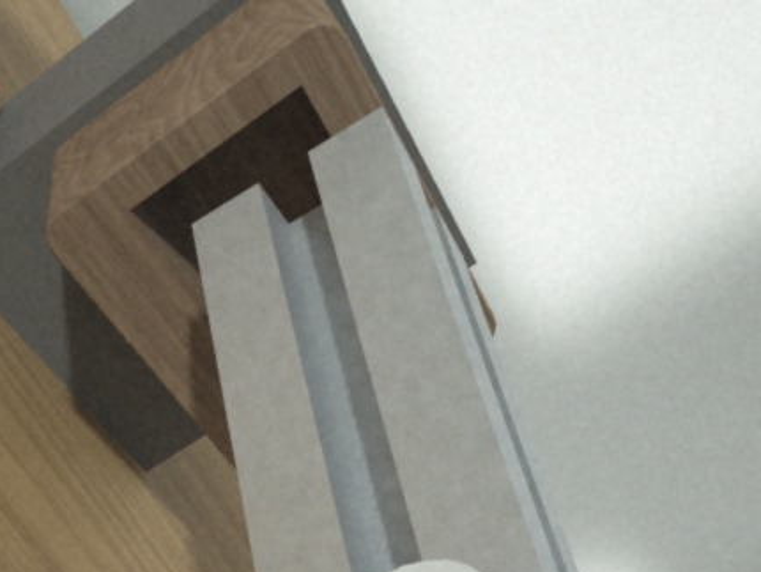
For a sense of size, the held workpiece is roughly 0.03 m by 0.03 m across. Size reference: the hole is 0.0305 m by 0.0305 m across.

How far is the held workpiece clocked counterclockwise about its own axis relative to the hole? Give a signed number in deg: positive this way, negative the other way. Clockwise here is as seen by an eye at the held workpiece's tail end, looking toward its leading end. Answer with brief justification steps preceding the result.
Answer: Across its leading end, its midline runs from (247, 290) to (425, 187)
Matched to the hole, that would run from (247, 290) to (425, 187)
So it's rolled about 0°
Answer: 0

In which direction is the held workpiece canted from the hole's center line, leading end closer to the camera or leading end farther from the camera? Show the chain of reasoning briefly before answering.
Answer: If it were straight, the held workpiece would be seen about 24° from end-on
It's seen about 41° from end-on
Its tail end leans 41 - 24 = 17° farther from the camera, so its leading end points closer to the camera
Answer: Closer

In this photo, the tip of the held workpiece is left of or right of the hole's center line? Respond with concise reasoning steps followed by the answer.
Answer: Leading end at (333, 240), hole at (270, 235)
Gap along the axis ≈ 9.3 mm
Pushed straight in, it lands at (323, 216)
Its miss has a component of 57.0 px right
Scale that way ≈ 6.55 px/mm
Offset = 57.0 / 6.55 = 8.7 mm
Answer: Right

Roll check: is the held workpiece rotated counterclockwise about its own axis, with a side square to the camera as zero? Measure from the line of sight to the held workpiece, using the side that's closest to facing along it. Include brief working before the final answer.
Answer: Across its leading end, its midline runs from (247, 290) to (425, 187)
Square to the camera, that would run from (236, 272) to (432, 207)
So it's rolled about 15° counterclockwise
Answer: Yes

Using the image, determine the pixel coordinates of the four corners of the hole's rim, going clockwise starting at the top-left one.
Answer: (129, 210), (301, 84), (401, 258), (243, 360)

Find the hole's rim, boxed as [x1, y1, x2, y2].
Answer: [129, 84, 401, 360]

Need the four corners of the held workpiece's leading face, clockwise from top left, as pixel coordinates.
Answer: (191, 224), (381, 106), (462, 255), (295, 347)

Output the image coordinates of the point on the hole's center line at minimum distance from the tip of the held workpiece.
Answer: (277, 260)

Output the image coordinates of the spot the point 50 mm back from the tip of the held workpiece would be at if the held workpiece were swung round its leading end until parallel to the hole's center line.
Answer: (405, 423)
